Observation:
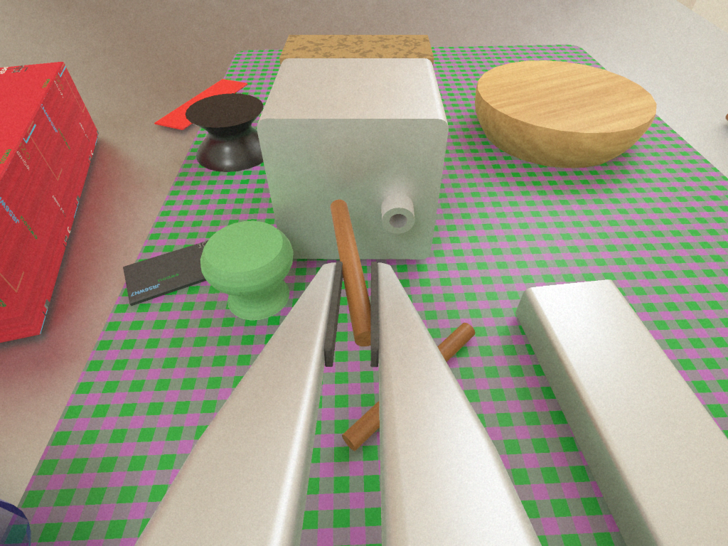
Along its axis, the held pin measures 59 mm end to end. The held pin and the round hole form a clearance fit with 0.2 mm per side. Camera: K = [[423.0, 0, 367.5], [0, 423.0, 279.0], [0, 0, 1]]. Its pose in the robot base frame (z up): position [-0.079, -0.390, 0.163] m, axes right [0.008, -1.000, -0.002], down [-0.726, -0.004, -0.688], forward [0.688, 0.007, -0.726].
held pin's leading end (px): (338, 206)
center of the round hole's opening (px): (398, 221)
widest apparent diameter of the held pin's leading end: 17 px
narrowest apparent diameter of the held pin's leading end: 14 px
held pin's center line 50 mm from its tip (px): (360, 312)
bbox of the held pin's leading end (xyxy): [330, 199, 347, 213]
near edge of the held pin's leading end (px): (338, 199)
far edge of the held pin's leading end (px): (339, 213)
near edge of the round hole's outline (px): (398, 213)
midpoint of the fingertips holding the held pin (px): (356, 269)
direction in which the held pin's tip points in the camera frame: [-0.17, -0.68, 0.71]
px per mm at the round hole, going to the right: 2.8
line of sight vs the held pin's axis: 34°
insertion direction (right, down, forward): [0.01, -0.73, 0.69]
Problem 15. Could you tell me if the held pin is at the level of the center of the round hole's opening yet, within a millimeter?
yes
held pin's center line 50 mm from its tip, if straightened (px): (328, 320)
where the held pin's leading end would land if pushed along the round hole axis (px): (338, 205)
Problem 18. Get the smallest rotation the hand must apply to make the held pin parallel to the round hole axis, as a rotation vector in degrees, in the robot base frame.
[0, -3, -10]
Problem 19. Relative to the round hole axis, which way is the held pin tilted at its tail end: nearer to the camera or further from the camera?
nearer
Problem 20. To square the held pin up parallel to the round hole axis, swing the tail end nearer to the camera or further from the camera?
further
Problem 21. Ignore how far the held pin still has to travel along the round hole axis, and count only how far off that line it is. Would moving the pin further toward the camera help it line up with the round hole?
No
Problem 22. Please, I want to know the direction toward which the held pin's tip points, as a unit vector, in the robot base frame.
[0.98, 0.17, -0.05]
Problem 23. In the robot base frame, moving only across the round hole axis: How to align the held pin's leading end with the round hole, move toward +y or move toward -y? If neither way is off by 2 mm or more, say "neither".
-y
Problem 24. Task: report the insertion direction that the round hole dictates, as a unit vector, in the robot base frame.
[1.00, 0.00, 0.00]
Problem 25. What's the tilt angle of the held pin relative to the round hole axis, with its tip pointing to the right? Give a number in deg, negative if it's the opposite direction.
-10
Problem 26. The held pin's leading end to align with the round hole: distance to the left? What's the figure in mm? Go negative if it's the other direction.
-21
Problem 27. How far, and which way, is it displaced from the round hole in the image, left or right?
21 mm left
